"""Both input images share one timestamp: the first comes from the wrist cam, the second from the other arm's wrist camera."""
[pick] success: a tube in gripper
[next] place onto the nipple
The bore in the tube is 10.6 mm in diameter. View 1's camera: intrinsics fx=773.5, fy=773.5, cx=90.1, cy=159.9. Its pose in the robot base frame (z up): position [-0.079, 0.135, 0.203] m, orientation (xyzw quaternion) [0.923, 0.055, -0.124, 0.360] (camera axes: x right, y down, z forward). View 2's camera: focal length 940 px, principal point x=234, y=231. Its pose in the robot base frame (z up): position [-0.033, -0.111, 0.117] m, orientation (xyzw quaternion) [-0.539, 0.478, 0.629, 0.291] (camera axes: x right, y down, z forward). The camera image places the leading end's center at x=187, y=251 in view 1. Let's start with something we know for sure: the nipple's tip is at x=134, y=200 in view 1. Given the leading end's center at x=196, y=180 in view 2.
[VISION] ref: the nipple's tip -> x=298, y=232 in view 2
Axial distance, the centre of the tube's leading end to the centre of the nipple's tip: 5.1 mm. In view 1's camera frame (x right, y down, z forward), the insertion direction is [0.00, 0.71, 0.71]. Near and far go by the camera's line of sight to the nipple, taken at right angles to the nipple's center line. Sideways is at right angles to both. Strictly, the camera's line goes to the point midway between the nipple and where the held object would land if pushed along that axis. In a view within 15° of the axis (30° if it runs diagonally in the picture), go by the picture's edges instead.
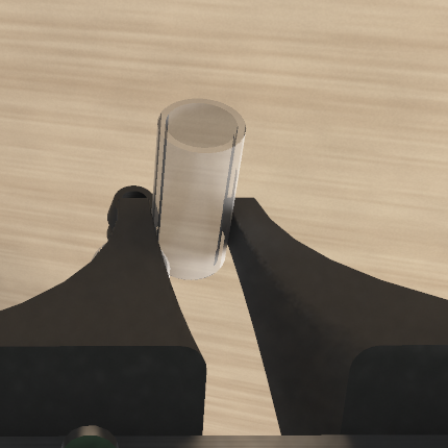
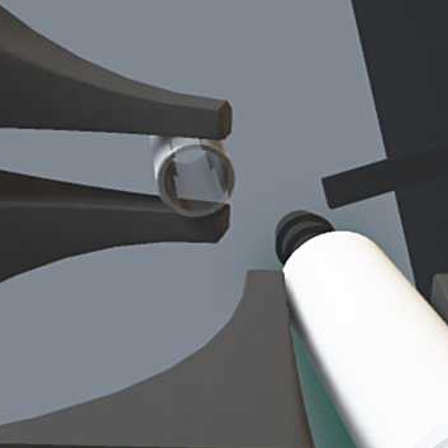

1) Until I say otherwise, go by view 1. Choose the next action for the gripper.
Swing the tube's back end 3.8 degrees towards the camera, pivoting on its leading end. Shift the tube 10.3 mm left and 15.0 mm away from the camera. Then slide it straight on.
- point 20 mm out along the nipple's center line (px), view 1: x=139, y=122
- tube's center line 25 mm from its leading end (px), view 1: x=200, y=138
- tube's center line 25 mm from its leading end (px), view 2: x=185, y=139
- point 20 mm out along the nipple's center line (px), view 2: x=271, y=193
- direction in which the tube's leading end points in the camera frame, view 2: [0.12, 0.36, -0.93]
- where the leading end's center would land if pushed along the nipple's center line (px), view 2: x=201, y=190
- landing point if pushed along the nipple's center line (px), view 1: x=184, y=269
